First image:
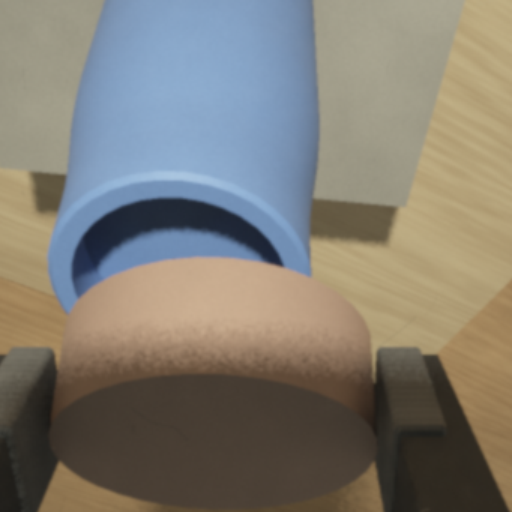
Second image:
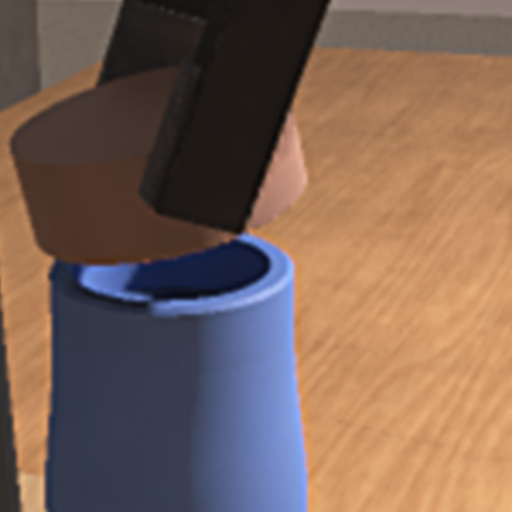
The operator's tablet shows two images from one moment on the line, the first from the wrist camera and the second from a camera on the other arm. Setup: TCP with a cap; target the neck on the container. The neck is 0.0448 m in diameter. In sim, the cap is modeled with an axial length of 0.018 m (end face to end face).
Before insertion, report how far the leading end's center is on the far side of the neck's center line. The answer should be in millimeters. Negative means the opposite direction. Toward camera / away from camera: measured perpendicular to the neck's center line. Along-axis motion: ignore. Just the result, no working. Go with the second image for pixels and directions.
-7
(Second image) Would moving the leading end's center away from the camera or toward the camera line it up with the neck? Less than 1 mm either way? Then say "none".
away
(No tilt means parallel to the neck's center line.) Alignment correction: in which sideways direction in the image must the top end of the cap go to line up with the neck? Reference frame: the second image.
Right
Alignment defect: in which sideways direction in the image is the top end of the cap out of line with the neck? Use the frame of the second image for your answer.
Left
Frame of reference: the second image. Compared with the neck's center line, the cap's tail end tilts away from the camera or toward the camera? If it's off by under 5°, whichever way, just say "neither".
neither
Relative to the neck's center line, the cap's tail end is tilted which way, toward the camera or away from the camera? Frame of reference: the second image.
toward
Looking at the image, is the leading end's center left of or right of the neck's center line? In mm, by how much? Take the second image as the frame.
0 mm
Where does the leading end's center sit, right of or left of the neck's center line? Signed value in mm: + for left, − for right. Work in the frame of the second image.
0
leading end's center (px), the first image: (219, 350)
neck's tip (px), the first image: (180, 287)
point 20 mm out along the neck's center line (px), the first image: (170, 374)
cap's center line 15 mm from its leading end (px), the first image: (216, 434)
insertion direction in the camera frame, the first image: [0.00, -0.78, 0.63]
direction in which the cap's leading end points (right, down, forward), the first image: [0.00, -0.89, 0.46]
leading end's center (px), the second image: (168, 206)
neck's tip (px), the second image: (169, 264)
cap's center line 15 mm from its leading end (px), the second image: (149, 127)
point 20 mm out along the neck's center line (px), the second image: (167, 159)
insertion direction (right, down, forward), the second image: [0.06, 0.94, 0.33]
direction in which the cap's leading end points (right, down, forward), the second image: [0.26, 0.91, 0.33]
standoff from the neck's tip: 14 mm
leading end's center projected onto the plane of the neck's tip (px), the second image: (170, 278)
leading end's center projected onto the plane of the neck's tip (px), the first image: (223, 292)
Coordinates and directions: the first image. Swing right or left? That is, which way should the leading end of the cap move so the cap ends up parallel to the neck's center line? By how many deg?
right, 2°
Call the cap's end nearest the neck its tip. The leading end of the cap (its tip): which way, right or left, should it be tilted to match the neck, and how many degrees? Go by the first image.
Right, 2°
